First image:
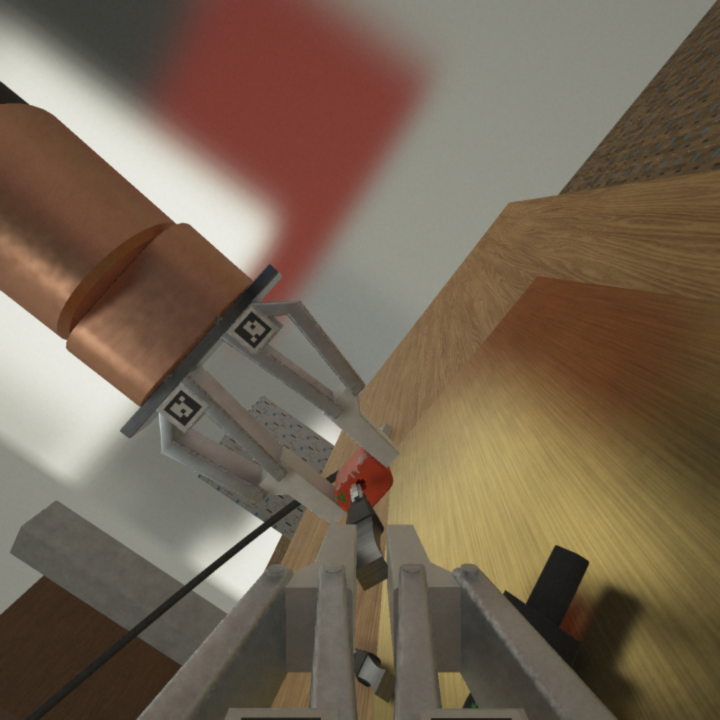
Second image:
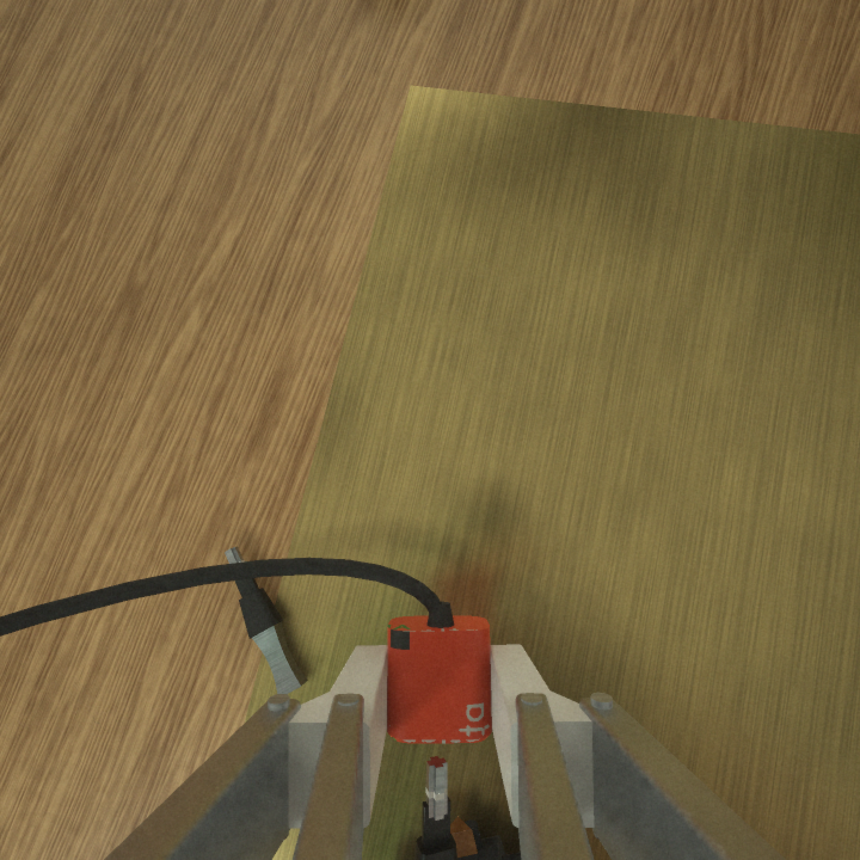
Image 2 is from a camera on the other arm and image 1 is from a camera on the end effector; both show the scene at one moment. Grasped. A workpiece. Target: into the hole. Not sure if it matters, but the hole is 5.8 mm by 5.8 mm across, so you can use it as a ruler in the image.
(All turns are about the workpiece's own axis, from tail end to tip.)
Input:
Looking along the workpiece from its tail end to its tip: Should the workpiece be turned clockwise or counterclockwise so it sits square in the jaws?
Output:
clockwise

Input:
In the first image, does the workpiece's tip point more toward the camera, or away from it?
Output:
away

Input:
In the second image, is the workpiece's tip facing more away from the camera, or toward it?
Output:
toward

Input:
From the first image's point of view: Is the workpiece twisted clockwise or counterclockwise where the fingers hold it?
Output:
counterclockwise
